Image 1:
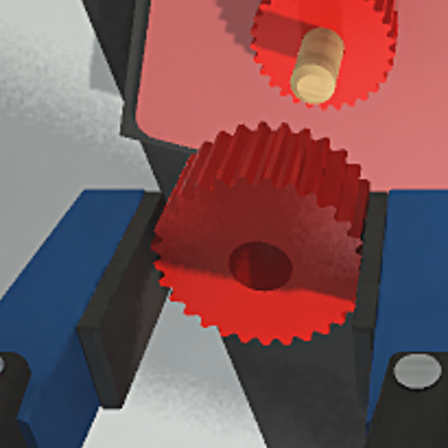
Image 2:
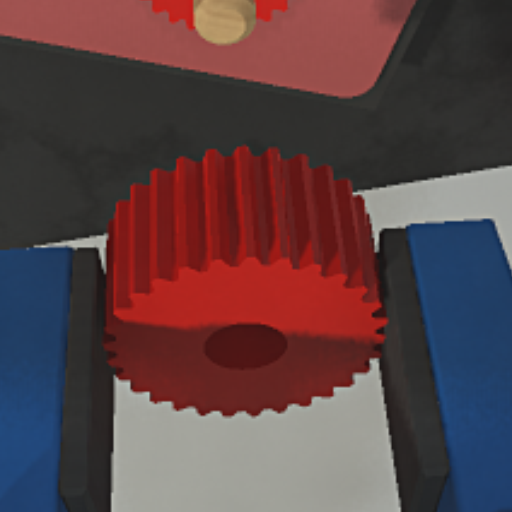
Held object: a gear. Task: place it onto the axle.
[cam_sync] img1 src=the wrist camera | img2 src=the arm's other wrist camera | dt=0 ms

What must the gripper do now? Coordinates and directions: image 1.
It's lined up and straight, so slide it straight on.
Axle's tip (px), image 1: (311, 88)
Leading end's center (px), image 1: (278, 206)
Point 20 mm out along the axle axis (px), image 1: (294, 148)
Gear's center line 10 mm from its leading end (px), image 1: (265, 250)
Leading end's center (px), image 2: (238, 242)
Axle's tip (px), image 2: (225, 26)
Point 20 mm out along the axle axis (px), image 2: (232, 137)
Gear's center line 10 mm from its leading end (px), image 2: (243, 319)
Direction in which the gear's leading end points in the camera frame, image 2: [-0.04, -0.84, 0.54]
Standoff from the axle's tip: 36 mm
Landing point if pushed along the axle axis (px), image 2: (225, 26)
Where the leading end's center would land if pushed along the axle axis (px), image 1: (311, 88)
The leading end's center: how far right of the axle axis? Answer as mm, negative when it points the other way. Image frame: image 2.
0
